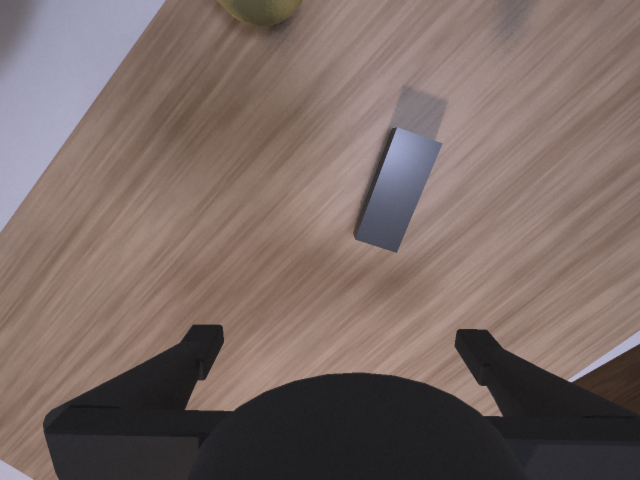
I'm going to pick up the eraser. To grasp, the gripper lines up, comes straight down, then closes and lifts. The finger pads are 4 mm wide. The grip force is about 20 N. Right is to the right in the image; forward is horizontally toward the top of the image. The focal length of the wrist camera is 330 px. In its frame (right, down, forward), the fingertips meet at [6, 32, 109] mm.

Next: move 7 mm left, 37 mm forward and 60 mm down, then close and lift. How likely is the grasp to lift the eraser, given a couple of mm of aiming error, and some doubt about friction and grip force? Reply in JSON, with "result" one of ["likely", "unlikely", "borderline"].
{"result": "unlikely"}

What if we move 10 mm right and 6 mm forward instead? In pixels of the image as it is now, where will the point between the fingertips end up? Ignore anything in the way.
[370, 319]

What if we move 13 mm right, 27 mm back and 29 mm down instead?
[364, 353]
